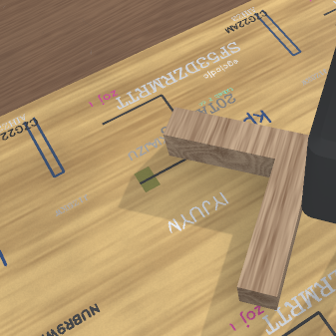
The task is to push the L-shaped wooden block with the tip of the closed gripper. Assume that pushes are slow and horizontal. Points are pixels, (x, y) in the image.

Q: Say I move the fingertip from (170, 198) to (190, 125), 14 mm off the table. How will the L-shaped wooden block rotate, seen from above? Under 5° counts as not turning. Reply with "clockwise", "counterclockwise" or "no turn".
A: clockwise
